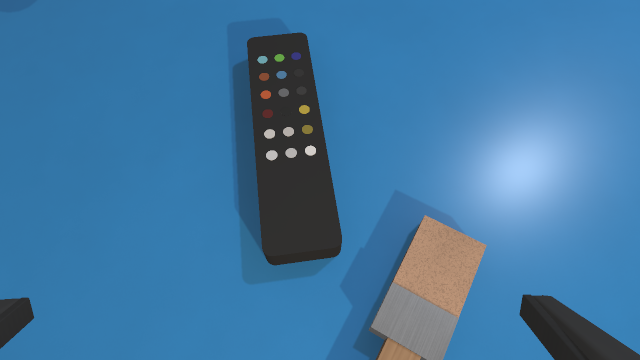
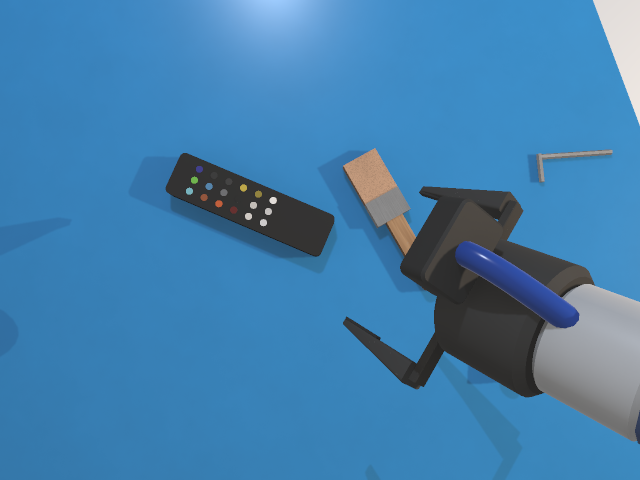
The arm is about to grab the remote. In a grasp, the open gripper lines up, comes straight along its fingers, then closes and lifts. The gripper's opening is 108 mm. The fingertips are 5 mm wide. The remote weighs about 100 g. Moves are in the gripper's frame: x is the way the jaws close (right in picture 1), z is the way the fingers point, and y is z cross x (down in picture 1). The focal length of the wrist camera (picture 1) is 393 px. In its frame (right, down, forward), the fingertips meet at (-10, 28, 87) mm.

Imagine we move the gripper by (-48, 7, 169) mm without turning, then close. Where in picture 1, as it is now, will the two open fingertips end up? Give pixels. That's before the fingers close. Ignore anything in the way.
(144, 157) and (313, 156)

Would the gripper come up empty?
Yes.
